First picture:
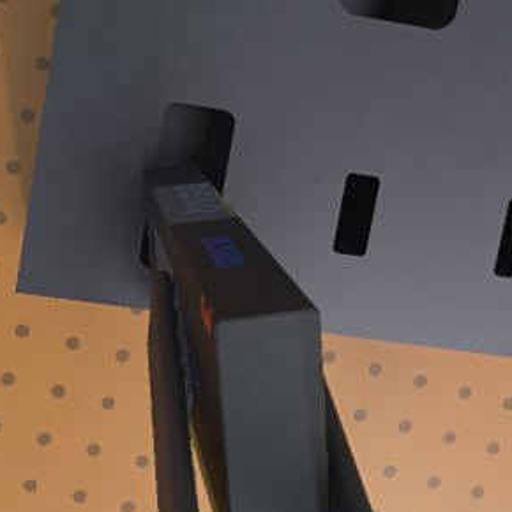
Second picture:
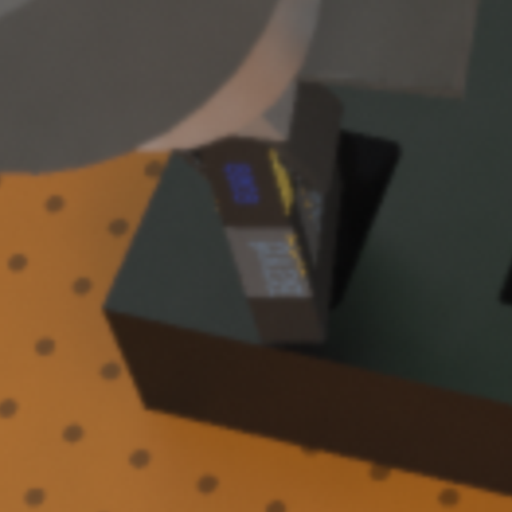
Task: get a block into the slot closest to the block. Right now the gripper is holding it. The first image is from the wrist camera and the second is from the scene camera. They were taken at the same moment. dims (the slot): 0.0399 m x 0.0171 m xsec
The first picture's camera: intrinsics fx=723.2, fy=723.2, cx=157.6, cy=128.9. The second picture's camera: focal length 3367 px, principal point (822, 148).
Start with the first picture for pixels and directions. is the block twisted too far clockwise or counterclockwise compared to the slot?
counterclockwise
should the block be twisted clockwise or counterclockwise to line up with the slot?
clockwise
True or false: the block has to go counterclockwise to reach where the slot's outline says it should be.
False.
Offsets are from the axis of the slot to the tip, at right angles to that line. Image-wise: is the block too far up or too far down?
Too far down
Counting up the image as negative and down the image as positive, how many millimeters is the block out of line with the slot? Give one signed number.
+11.4 mm
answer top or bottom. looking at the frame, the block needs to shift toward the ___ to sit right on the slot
top
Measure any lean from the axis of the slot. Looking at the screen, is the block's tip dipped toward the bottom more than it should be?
No
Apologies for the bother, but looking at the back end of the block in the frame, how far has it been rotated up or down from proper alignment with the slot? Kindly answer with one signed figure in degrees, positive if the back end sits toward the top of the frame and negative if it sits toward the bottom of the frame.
-2°
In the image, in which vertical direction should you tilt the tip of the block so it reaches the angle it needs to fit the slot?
Down
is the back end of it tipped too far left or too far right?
right
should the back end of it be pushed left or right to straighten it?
left
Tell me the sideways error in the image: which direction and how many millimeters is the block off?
Left, 3.1 mm
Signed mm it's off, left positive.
3.1 mm
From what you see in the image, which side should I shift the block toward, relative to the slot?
The right
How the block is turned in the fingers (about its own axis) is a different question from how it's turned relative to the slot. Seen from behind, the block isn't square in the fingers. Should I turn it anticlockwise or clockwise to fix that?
clockwise
